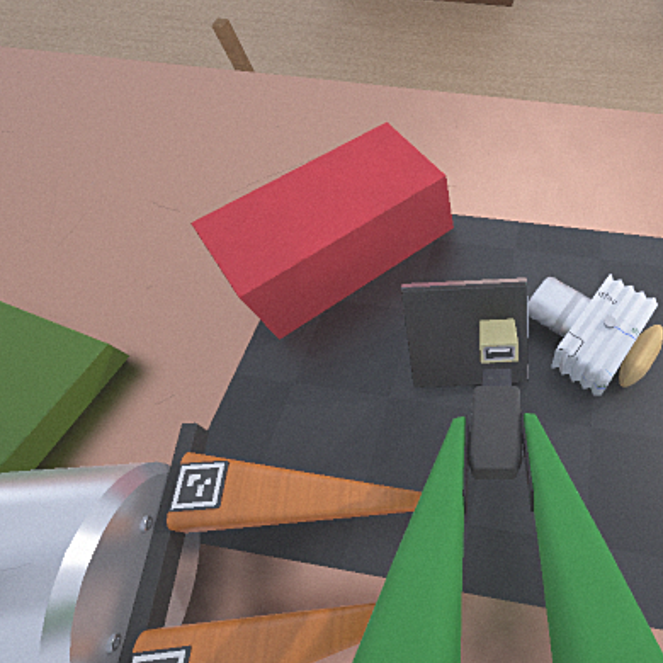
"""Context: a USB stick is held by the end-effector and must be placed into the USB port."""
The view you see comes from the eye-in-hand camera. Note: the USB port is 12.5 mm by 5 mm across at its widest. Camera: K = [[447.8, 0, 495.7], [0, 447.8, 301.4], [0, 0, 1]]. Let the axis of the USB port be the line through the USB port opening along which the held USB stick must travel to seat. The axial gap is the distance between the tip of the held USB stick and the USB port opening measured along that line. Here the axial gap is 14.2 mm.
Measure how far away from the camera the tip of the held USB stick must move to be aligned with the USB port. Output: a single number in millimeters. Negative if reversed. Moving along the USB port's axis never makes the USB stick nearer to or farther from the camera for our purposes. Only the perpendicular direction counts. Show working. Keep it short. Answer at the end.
Leading end at (497,372), USB port at (499,353)
Gap along the axis ≈ 14.2 mm
Pushed straight in, it lands at (496,356)
Its miss has a component of 2.8 px further from the camera
Scale that way ≈ 1.92 px/mm
Offset = 2.8 / 1.92 = 1.5 mm
Answer: -1.5

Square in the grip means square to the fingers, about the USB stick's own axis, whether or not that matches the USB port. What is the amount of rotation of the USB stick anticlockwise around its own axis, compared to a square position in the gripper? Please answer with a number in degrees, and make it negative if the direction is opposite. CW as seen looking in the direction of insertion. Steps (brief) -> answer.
Across its leading end, its midline runs from (483,372) to (511,372)
Square in the fingers, that would run from (483,372) to (511,372)
So it's rolled about 0°
Answer: 0

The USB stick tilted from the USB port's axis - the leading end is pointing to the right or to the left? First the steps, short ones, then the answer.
Leading end at (497,372)
50 mm back along its center line: (494,471)
If it were straight, that would be at (502,454)
The difference has a component of 9.6 px to the left
At about 3.04 px/mm, that's 9.6 / 3.04 = 3.2 mm
Its back end leans asin(3.2 / 50) = 4° that way, so its leading end points to the right
Answer: Right

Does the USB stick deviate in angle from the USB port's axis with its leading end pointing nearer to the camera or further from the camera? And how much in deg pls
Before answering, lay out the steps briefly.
If it were straight, the USB stick would be seen about 32° from end-on
It's seen about 41° from end-on
Its back end leans 41 - 32 = 9° further from the camera, so its leading end points nearer to the camera
Answer: 9 degrees nearer

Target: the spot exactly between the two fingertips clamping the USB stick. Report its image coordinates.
(494,423)

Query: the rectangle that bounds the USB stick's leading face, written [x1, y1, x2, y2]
[482, 368, 511, 377]

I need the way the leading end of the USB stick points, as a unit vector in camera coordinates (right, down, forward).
[0.02, -0.52, 0.85]

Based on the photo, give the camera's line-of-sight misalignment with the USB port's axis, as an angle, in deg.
29
